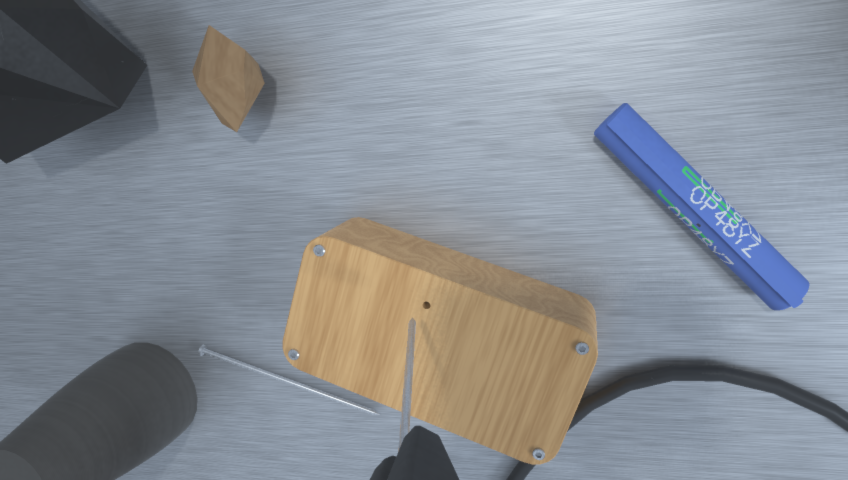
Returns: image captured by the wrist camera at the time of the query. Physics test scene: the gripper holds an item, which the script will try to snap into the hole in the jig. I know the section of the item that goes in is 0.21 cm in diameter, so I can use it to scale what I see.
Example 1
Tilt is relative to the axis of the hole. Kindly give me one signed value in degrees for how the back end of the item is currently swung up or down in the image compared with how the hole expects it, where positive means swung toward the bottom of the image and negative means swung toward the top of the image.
+4°
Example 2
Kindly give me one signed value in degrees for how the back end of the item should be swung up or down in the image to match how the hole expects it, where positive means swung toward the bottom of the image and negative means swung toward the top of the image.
-4°
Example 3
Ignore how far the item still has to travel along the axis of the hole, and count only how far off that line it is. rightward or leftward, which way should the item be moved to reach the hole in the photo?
rightward
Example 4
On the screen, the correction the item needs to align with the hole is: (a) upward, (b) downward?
(b) downward
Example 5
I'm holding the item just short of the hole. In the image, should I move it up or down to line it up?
down
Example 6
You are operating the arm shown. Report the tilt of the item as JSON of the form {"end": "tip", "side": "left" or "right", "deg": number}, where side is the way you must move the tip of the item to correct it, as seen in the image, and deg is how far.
{"end": "tip", "side": "right", "deg": 14}
